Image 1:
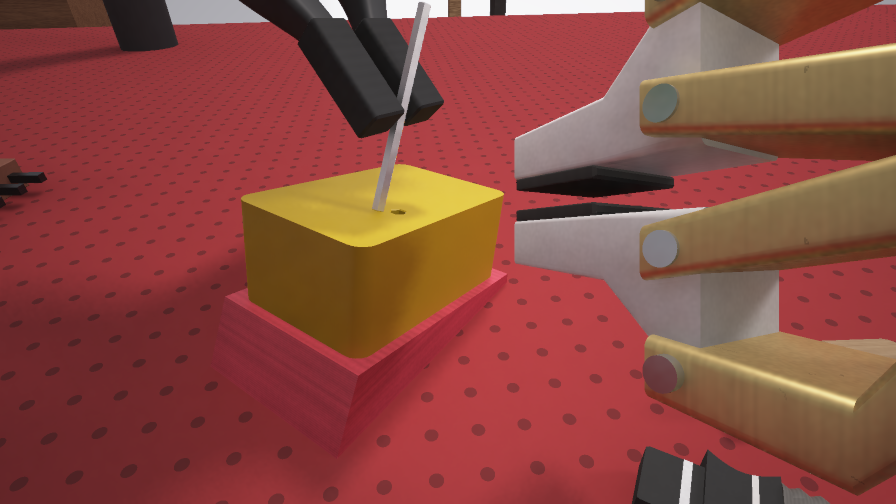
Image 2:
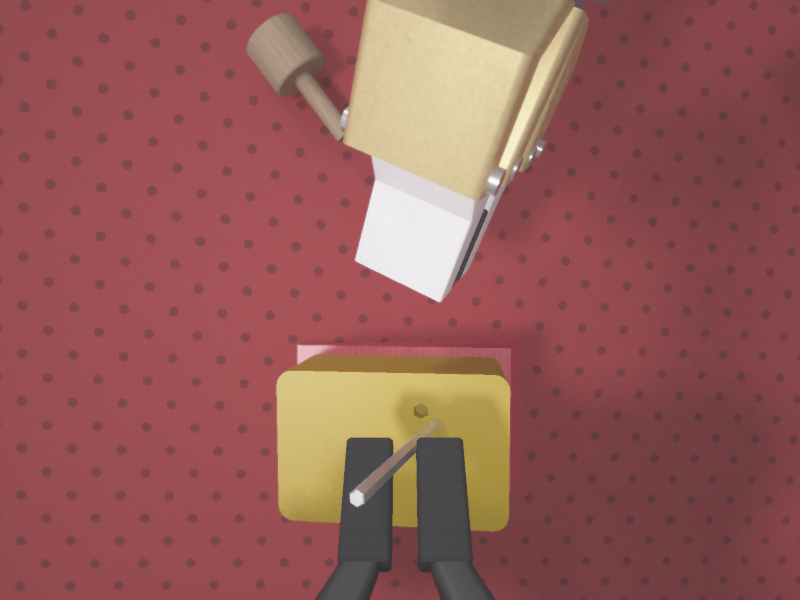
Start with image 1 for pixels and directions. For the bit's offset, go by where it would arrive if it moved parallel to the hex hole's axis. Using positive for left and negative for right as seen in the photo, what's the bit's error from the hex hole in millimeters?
+4.7 mm
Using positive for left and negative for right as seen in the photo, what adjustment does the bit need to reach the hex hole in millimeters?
-4.7 mm
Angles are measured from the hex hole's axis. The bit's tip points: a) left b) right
a
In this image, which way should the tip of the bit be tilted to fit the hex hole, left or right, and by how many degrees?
Right, 9.6 degrees
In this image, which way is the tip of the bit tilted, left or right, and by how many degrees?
Left, 9.6 degrees
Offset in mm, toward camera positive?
1.6 mm
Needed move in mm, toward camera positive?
-1.6 mm
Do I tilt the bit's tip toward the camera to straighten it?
No.
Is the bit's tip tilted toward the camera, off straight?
Yes.
